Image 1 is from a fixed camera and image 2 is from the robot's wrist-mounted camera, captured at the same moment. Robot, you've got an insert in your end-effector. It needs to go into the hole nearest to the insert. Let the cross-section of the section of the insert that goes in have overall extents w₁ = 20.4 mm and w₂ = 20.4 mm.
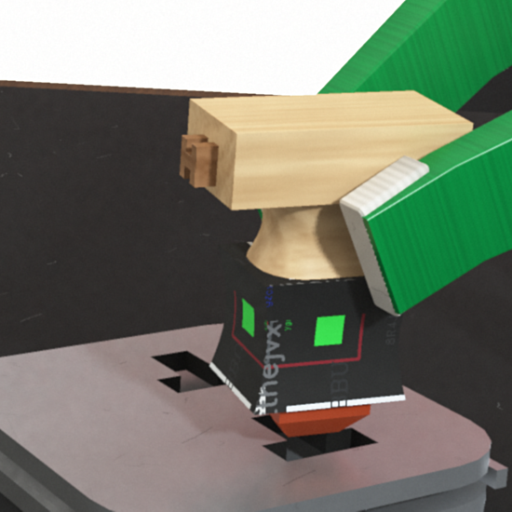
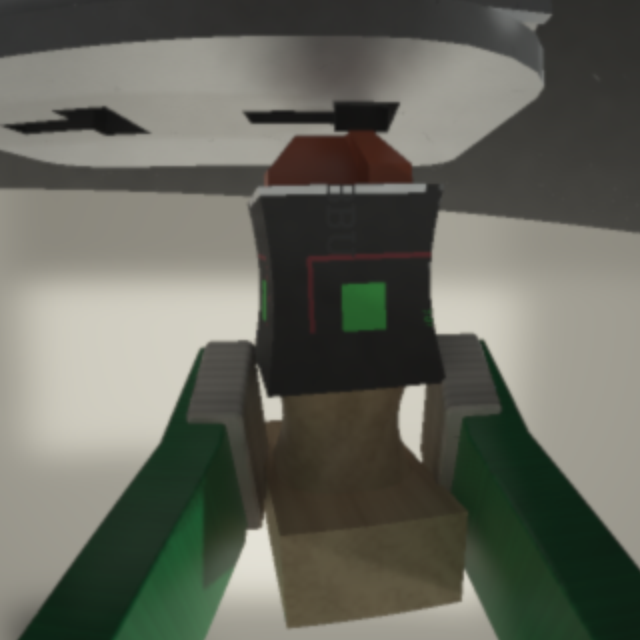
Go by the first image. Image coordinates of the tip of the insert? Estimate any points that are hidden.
[302, 422]

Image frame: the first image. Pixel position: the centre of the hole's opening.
[301, 432]

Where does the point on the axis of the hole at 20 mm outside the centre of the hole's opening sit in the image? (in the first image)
[307, 343]

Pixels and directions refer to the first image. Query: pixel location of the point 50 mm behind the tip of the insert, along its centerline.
[322, 196]

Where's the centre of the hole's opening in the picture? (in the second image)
[319, 117]

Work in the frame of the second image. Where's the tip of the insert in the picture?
[329, 137]

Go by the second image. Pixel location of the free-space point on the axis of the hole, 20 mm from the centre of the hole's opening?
[316, 244]

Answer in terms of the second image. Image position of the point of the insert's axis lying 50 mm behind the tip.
[339, 444]

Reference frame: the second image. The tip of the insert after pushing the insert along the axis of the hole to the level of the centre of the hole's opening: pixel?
[329, 119]

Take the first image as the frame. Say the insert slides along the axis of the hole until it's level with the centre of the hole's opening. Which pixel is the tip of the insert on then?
[301, 435]

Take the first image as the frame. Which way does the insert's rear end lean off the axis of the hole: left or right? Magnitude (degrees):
right, 1°

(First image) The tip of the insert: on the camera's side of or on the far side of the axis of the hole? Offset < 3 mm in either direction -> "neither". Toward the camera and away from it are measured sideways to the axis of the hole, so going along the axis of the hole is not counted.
neither

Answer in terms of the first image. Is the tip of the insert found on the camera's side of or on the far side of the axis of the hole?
camera's side

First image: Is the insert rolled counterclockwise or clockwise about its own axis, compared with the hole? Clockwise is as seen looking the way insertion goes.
clockwise

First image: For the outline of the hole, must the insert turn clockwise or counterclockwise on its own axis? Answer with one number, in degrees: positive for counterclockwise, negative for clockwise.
11

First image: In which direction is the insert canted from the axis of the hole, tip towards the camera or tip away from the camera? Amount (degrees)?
away, 3°

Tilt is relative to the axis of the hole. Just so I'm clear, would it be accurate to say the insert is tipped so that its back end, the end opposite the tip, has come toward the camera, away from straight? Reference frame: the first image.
Yes
